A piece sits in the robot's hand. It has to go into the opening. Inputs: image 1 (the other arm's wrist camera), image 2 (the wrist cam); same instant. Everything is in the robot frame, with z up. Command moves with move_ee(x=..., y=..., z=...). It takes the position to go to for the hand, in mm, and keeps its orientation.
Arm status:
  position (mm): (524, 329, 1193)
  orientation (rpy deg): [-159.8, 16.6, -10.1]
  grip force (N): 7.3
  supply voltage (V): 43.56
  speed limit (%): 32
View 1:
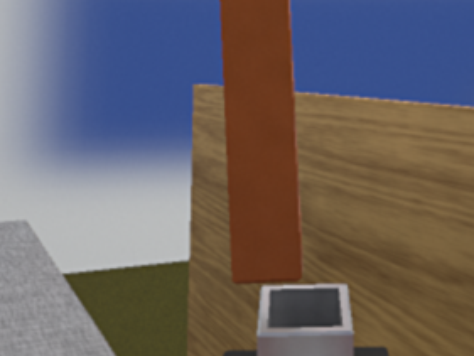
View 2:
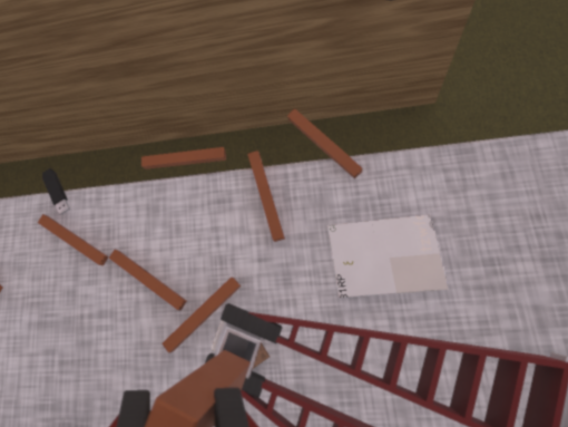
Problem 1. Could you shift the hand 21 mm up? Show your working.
Now at (524, 329, 1193)
Move by (0, 0, 21)
x: 524 + 0 = 524
y: 329 + 0 = 329
z: 1193 + 21 = 1214
=> move_ee(x=524, y=329, z=1214)

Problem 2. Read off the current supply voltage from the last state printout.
43.56 V
